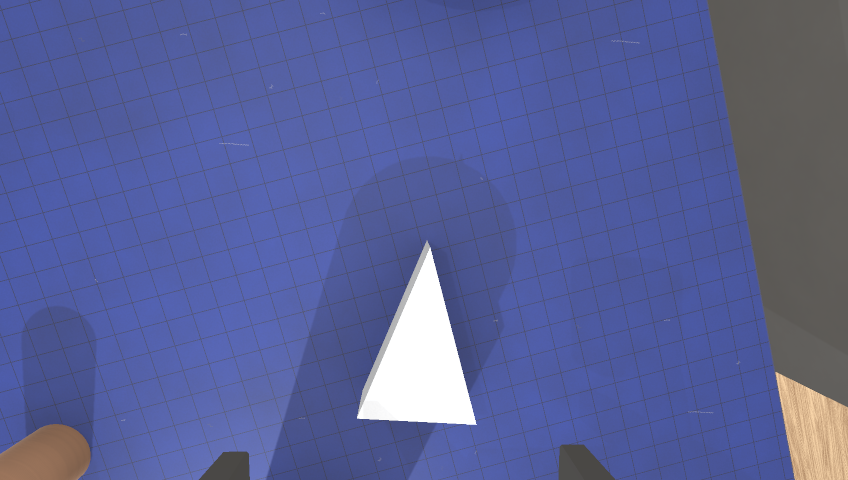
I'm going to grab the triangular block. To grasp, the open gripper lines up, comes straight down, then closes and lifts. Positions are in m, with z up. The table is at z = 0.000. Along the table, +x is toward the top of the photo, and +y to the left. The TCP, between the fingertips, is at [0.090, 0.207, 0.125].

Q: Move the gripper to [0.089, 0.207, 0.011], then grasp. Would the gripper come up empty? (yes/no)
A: no

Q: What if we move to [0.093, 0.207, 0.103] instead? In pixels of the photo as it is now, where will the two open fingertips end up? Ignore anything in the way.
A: [273, 421] and [535, 416]

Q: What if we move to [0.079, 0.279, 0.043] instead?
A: [142, 387] and [333, 384]

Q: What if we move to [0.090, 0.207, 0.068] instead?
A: [298, 382] and [511, 379]

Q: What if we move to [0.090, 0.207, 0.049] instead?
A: [308, 365] and [501, 362]

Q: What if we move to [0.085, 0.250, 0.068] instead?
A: [183, 399] and [399, 395]

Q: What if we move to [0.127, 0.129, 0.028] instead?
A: [486, 268] and [658, 267]

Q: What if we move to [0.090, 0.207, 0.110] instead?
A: [266, 441] and [542, 435]
